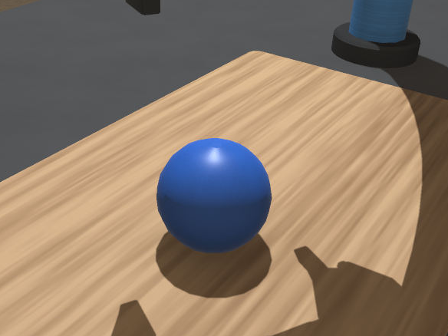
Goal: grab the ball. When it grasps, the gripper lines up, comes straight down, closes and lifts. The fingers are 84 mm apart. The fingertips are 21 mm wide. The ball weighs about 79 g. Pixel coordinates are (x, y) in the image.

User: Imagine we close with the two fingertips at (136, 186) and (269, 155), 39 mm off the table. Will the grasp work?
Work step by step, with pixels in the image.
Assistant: Way in: clear.
The fingers overlap it by 24 mm from their tips.
Width at the pads: 60 mm
Once gripped, the pads press on it about 15° from head-on.
Weight: about 79 g
Center of mass: (213, 195), 13 mm horizontally from the middle of where it's gripped
The pads can hold that.
Answer: Yes
